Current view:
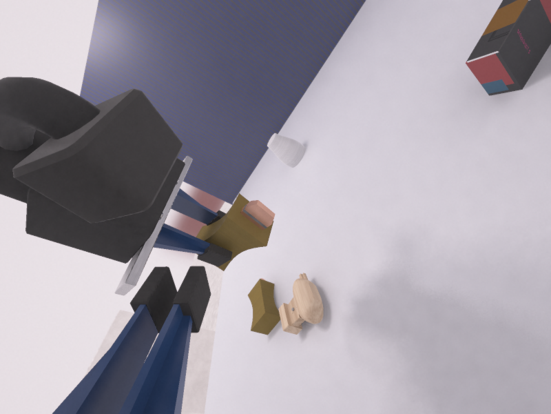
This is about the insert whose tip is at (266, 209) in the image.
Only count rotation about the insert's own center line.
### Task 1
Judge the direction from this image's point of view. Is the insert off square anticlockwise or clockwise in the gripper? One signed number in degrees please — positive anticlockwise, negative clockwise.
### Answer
-12

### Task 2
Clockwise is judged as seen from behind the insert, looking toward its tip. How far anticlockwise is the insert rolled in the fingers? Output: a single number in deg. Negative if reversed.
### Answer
12

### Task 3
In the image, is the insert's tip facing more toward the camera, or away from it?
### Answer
toward
